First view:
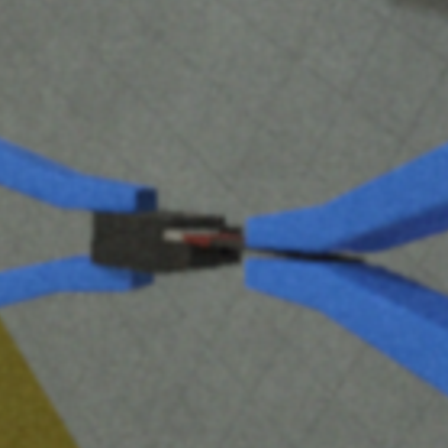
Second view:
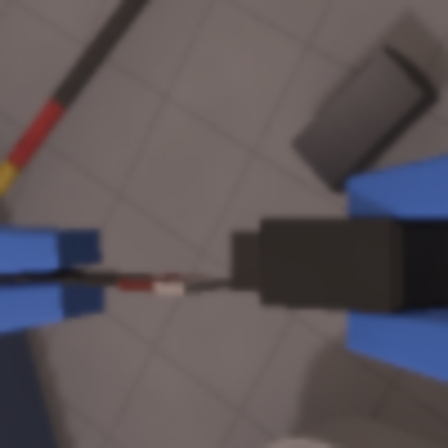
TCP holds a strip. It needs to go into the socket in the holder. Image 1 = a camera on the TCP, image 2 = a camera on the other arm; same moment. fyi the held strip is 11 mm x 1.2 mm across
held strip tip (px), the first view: (186, 234)
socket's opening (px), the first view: (217, 247)
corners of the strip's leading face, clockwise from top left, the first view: (165, 230), (207, 231), (207, 237), (165, 237)
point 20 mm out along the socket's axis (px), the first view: (312, 260)
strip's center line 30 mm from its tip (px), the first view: (332, 259)
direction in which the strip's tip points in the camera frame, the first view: [-0.65, -0.11, 0.76]
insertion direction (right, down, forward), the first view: [-0.70, -0.09, 0.71]
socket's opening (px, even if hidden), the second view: (270, 258)
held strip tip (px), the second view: (210, 286)
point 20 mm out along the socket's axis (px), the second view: (150, 255)
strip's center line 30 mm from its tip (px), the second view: (26, 273)
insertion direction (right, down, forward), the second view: [0.72, 0.01, -0.69]
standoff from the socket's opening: 1.1 mm
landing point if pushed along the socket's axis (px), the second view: (217, 286)
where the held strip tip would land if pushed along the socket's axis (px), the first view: (182, 233)
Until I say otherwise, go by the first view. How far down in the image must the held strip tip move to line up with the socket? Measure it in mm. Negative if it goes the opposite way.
1.7
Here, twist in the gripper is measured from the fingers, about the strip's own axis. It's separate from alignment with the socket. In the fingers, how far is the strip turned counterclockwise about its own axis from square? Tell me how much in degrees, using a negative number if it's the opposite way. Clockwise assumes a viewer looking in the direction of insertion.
0.4
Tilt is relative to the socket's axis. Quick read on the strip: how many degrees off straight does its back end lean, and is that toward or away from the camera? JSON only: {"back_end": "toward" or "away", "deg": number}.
{"back_end": "toward", "deg": 3.6}
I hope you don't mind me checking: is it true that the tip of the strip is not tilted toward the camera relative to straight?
Yes
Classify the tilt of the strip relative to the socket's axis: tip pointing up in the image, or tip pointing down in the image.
up
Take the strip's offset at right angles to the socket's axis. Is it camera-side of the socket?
Yes.
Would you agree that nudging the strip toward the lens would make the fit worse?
Yes
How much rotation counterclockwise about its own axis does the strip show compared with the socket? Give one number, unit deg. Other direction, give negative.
-2.0
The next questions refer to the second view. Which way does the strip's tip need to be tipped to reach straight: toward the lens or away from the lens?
Toward the lens, by 3.9°.
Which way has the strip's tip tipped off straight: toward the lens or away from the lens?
Away from the lens, by 3.9°.
